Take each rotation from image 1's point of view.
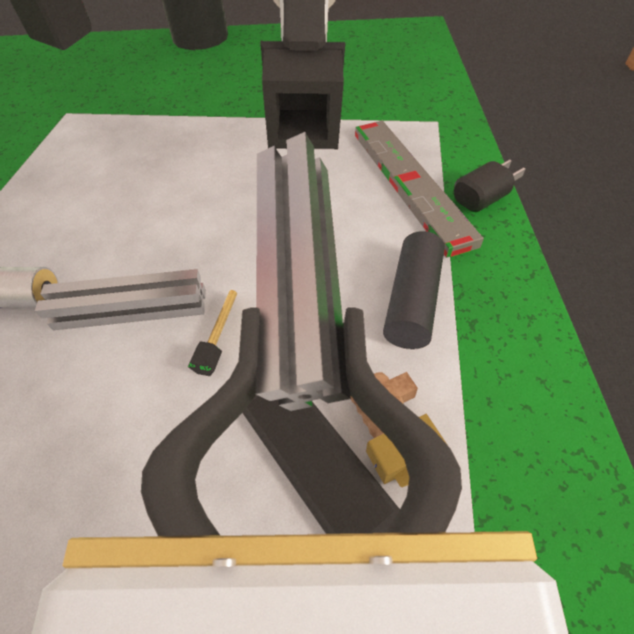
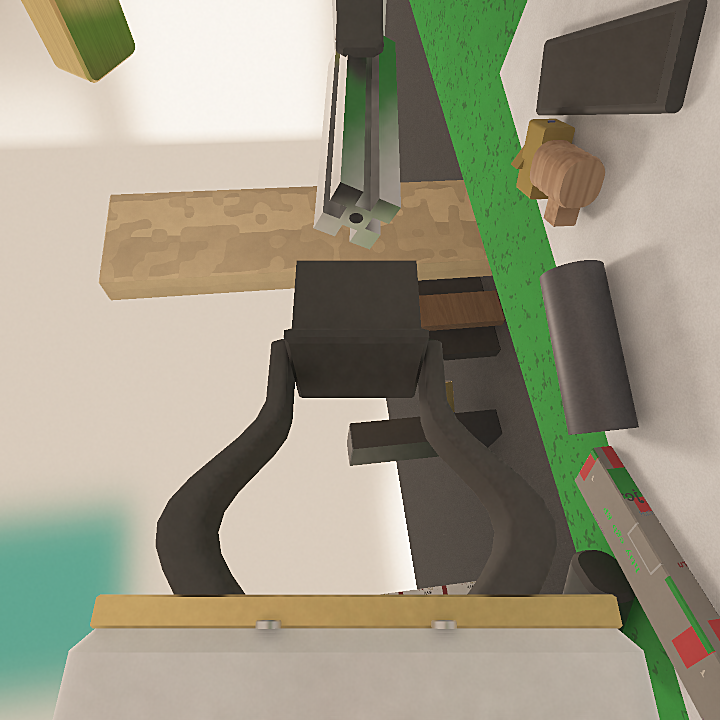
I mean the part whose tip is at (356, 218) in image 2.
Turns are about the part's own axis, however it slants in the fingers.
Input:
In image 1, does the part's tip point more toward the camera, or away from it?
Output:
Away

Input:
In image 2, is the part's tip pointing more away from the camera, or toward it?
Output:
Toward

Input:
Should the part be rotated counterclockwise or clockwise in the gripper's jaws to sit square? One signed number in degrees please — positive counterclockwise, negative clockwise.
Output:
-27

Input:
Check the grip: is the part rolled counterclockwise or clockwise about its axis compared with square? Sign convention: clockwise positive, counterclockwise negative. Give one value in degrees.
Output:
-27
